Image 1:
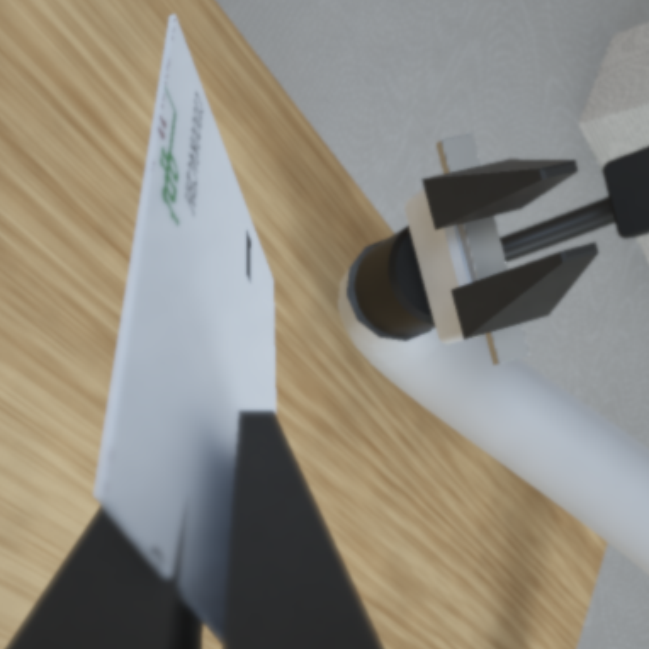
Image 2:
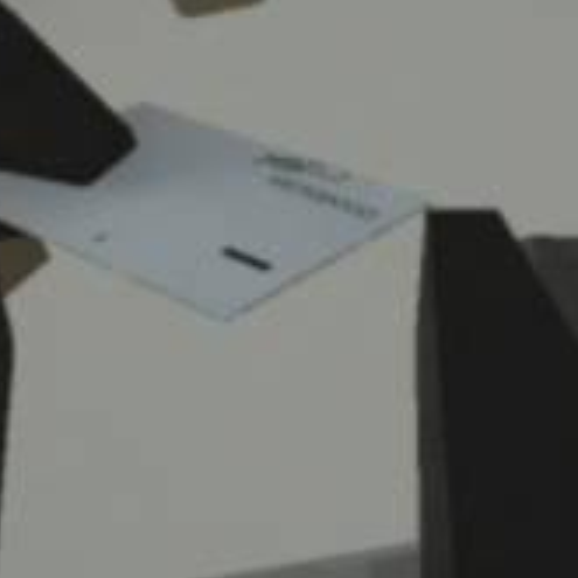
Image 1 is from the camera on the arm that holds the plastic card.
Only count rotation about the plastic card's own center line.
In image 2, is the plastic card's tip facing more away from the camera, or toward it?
toward
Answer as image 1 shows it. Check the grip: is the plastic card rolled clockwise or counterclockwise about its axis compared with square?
counterclockwise
